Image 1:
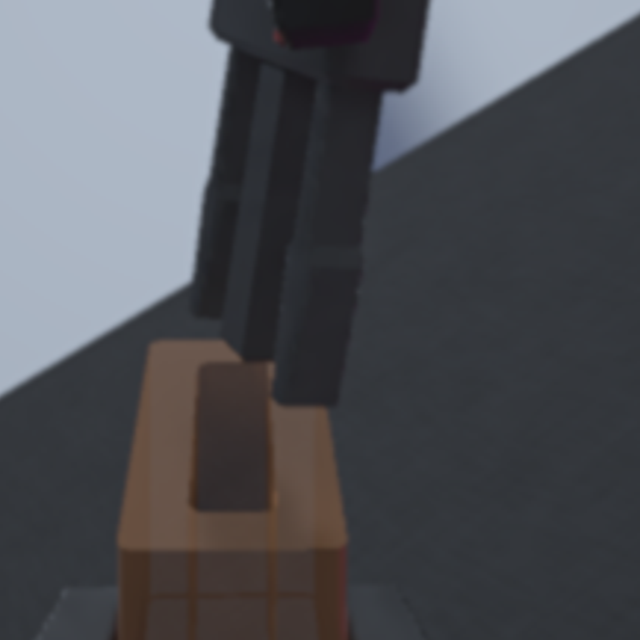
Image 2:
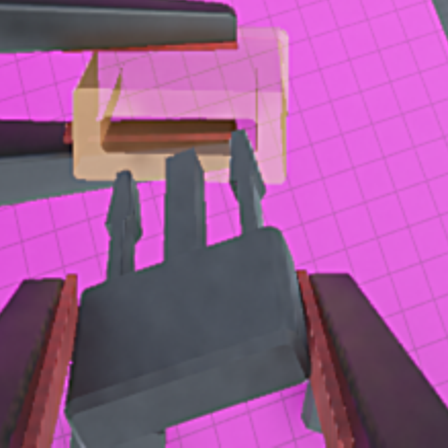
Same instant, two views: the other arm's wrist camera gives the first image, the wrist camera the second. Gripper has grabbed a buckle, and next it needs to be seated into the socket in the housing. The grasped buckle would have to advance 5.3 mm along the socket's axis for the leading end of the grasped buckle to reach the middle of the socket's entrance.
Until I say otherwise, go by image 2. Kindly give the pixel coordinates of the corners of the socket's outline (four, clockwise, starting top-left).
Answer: [100, 115], [257, 118], [257, 156], [100, 153]

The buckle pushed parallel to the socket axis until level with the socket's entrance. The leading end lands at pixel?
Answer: [187, 147]

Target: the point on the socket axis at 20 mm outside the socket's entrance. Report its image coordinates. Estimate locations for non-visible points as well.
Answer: [166, 201]

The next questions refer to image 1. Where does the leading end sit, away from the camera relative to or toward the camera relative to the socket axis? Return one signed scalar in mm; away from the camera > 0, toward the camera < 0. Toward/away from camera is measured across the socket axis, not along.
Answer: 1

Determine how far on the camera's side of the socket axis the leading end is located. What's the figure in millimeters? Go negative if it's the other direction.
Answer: -1

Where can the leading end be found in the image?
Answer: [255, 354]

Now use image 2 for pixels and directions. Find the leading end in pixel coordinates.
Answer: [184, 162]

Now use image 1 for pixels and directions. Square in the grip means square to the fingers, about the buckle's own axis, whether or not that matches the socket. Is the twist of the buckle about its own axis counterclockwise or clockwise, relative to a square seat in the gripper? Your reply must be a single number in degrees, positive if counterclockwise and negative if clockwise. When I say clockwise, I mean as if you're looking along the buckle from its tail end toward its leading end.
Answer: 21

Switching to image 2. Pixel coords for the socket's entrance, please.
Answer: [178, 135]

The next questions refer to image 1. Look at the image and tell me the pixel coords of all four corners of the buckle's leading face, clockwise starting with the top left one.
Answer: [186, 309], [236, 311], [339, 408], [280, 407]

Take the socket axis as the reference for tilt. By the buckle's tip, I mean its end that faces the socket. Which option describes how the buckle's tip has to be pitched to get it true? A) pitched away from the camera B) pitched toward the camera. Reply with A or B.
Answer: A

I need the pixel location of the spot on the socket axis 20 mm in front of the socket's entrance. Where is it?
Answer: [233, 176]

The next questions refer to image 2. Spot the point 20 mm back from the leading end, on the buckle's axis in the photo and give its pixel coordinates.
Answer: [186, 256]

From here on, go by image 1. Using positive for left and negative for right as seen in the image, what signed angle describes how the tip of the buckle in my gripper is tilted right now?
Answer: 9°

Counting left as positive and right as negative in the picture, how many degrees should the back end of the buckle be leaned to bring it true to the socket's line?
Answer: 9°

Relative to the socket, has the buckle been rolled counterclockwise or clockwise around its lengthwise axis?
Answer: counterclockwise

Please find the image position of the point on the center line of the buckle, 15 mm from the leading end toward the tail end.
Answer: [284, 167]

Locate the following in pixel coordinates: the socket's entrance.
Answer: [232, 427]

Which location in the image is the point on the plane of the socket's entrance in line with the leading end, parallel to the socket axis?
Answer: [255, 419]
